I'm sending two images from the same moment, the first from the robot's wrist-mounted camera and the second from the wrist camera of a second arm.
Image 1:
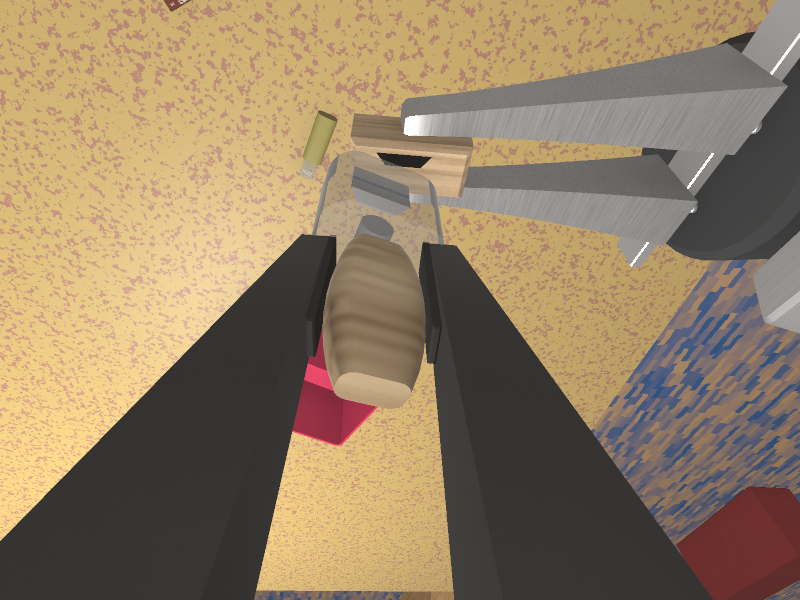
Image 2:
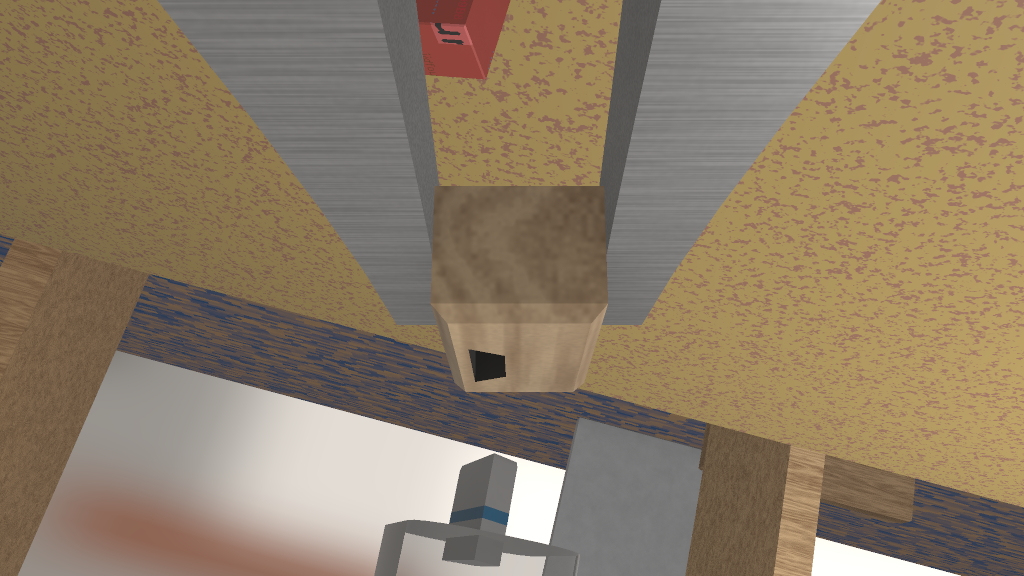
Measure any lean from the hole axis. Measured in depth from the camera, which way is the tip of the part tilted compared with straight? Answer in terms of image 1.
Away from the camera

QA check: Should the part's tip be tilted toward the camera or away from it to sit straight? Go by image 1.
The tip should be tilted 10.2° toward the camera.

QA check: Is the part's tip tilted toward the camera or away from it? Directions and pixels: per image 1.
The tip is tilted 10.2° away from the camera.

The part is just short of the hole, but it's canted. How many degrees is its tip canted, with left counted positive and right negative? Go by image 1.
+1.6°

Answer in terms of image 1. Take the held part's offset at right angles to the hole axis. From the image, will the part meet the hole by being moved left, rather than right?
No

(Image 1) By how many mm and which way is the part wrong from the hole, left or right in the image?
7.1 mm left

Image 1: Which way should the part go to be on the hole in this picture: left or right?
right

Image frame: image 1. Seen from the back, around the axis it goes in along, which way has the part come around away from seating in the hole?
Clockwise

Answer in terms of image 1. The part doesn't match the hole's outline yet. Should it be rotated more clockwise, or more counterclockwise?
It should be rotated more counterclockwise.
